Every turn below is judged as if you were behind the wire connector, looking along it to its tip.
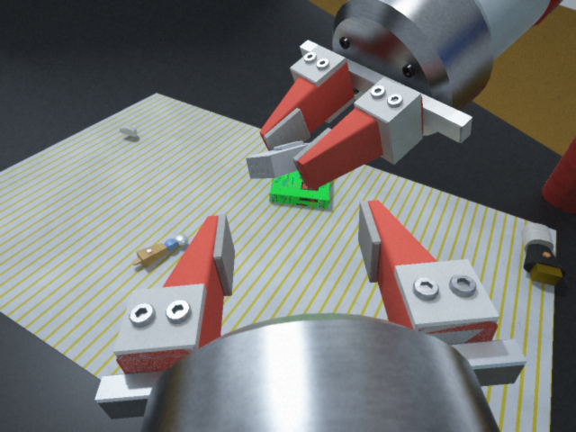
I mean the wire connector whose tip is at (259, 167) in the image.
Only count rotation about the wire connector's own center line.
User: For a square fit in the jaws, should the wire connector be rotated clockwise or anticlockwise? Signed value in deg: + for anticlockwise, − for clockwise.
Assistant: 30
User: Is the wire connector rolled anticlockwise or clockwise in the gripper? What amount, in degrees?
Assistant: 30 degrees clockwise
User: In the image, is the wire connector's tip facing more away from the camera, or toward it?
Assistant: Toward
